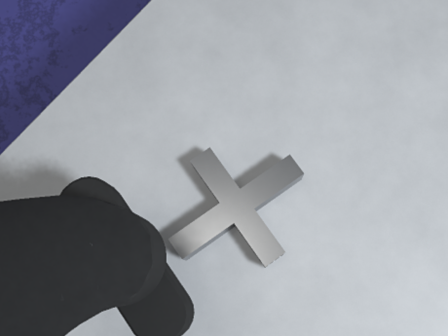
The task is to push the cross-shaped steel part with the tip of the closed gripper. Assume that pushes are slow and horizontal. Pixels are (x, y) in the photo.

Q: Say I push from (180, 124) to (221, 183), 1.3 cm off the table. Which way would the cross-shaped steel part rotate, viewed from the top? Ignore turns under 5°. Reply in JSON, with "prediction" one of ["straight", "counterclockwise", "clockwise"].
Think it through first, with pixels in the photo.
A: In the photo, it goes mostly down.
The center of mass is at (237, 208).
The push's line passes through the center of mass.
Pushing down, through the center of mass, slides it with almost no turn.
Answer: {"prediction": "straight"}
